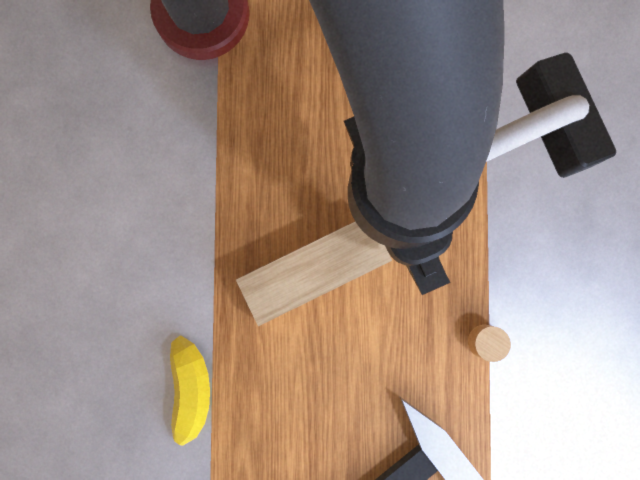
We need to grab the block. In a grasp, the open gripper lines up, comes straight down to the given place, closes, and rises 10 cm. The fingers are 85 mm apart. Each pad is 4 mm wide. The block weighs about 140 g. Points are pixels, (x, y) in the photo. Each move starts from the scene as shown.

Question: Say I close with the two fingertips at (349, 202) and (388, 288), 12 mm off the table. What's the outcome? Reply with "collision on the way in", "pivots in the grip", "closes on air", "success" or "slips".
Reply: success

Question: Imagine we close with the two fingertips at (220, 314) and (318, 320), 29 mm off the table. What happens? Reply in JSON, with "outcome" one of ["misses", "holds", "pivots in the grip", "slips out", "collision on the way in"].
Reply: {"outcome": "slips out"}

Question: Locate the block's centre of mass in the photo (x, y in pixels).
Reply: (314, 270)
